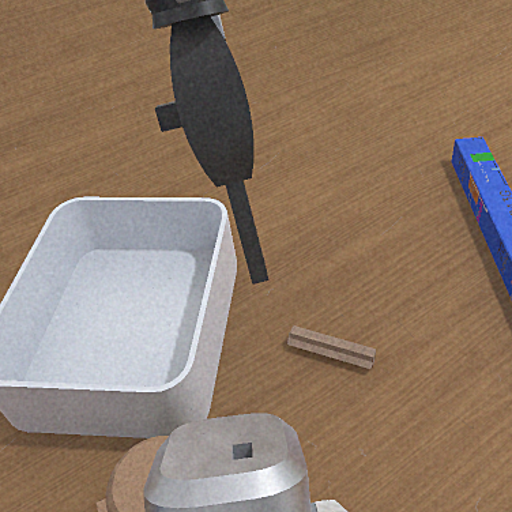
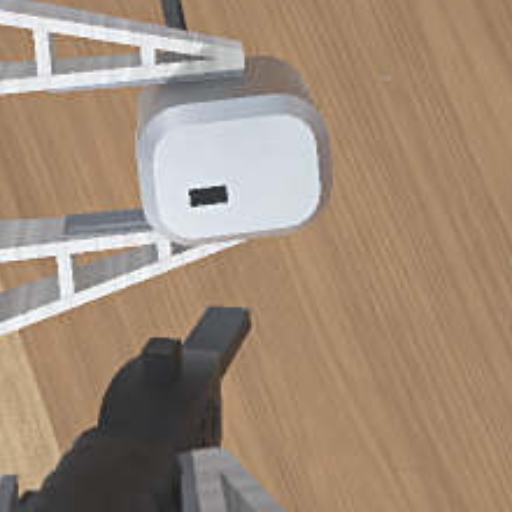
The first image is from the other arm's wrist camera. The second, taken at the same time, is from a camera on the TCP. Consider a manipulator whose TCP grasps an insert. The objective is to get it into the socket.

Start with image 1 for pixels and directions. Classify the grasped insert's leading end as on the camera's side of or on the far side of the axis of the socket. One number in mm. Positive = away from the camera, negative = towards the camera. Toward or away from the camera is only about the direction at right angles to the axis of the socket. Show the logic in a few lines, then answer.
Image 1: tip at (259, 275), socket at (242, 450)
Image 2: tip at (230, 316), socket at (208, 196)
Let g be the gap along the axis, d the offset away from image 1's camera, and s the offset to the right in image 1
s ≈ 4.2 mm
In image 1 it looks 20.4 mm out along the axis: 0.94 g + 0.34 d - 0.01 s = 20.4
In image 2 it looks 0.2 mm across the axis (right is positive): 1.0 d - 0.06 s = 0.2
Solving: g = 21.6 mm, d = 0.5 mm
Answer: 0.5

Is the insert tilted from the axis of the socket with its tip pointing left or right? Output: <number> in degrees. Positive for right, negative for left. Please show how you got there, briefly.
Tip at (259, 275)
30 mm back along its center line: (196, 40)
If it were straight, that would be at (238, 47)
The difference has a component of 40.3 px left
At about 8.18 px/mm, that's 40.3 / 8.18 = 4.9 mm
Its tail end leans asin(4.9 / 30) = 9° that way, so its tip points right
Answer: 9

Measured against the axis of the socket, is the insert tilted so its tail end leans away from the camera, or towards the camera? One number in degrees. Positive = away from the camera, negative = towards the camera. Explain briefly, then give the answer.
If it were straight, the insert would be seen about 86° from end-on
It's seen about 66° from end-on
Its tail end leans 86 - 66 = 20° towards the camera, so its tip points away from the camera
Answer: -20
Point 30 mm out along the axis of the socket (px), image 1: (221, 213)
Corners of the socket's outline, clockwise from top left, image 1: (232, 444), (251, 442), (252, 457), (232, 460)
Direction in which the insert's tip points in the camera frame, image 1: [0.22, 0.93, 0.29]
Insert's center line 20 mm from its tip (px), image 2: (174, 405)
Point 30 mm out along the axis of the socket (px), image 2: (229, 325)
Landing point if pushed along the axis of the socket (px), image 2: (215, 225)
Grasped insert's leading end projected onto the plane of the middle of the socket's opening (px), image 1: (275, 445)

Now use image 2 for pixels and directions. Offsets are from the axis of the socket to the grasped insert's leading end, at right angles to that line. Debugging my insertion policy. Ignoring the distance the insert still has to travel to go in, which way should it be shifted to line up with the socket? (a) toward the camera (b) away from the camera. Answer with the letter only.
a

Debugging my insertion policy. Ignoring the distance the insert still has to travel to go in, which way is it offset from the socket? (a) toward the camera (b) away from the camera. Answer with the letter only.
b
